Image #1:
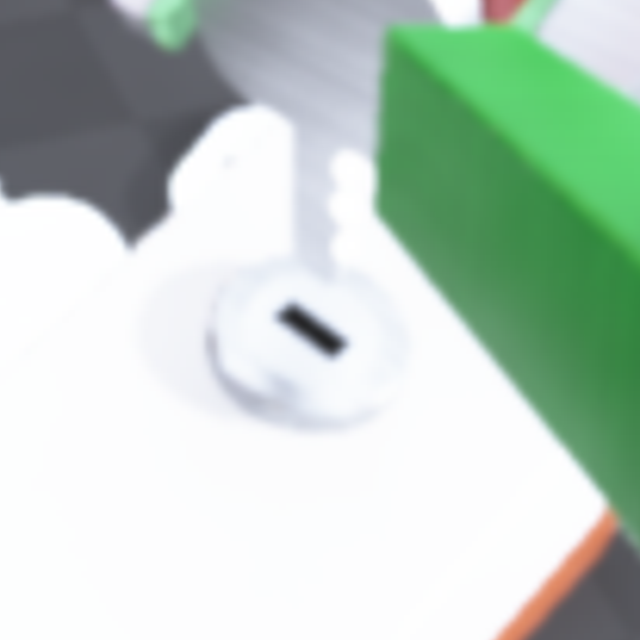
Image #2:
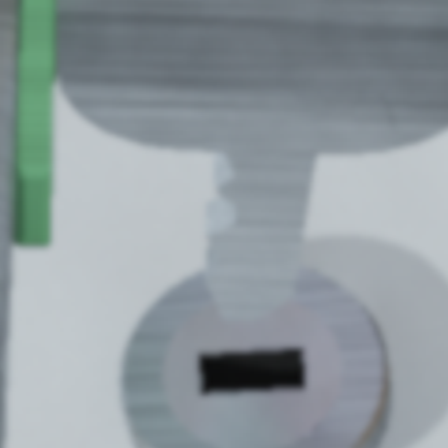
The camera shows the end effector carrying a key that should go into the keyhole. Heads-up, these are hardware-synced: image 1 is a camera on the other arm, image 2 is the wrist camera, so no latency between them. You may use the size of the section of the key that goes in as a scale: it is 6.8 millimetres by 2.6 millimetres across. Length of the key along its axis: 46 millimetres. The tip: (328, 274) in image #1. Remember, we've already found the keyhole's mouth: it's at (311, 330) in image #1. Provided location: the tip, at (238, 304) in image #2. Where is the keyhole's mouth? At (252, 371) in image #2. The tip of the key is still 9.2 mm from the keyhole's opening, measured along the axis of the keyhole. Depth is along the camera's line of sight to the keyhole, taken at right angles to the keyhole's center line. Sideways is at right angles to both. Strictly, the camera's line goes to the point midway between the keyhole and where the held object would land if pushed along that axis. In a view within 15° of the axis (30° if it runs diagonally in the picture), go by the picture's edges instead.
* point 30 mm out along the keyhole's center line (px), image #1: (370, 131)
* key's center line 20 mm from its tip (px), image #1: (329, 125)
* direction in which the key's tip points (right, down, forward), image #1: [0.15, 0.69, 0.71]
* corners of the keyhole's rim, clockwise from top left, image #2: (198, 353), (304, 347), (306, 389), (199, 395)
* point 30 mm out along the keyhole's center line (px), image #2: (207, 134)
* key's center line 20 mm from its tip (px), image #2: (263, 127)
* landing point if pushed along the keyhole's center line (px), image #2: (250, 370)
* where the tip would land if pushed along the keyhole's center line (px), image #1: (311, 331)

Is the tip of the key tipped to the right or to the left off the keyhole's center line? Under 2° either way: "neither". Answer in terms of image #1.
right

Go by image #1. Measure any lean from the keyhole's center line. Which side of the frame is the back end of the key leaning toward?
Left

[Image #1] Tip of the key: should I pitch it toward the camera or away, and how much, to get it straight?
Away, 1.6°

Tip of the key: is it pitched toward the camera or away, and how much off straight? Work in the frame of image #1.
Toward, 1.6°

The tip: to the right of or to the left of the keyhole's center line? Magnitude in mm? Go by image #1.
0.0 mm
